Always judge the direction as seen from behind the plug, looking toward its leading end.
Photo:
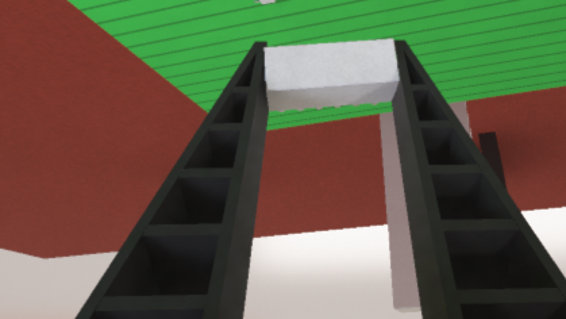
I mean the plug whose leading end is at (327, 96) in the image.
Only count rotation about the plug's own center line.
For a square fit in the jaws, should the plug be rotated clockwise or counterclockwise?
Clockwise
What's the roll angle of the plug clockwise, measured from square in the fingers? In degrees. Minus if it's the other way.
-5
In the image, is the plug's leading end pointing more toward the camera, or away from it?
Away
